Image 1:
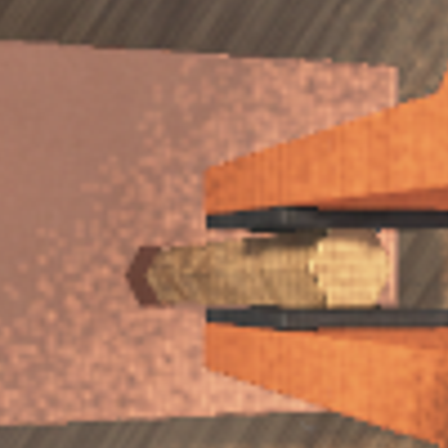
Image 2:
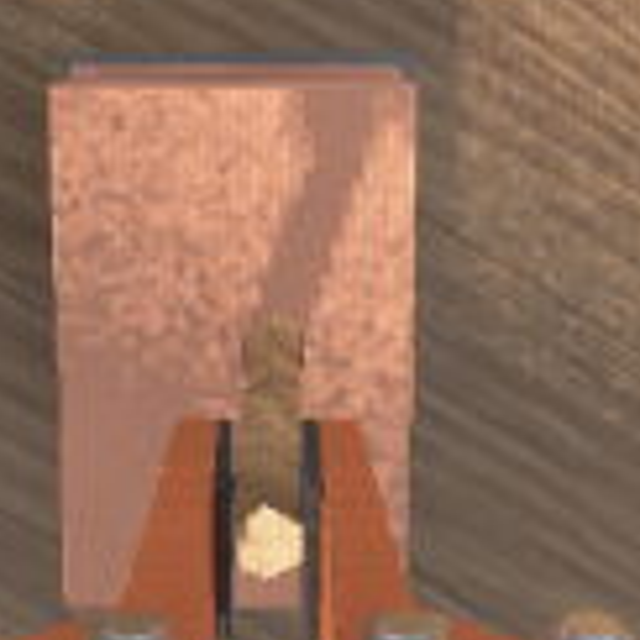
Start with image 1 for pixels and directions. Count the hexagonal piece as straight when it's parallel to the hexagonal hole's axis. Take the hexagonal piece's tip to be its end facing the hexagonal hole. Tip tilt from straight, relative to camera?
4° away from the camera.

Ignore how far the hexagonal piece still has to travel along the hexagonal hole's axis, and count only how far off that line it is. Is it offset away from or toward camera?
Away

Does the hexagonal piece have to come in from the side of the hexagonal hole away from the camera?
Yes
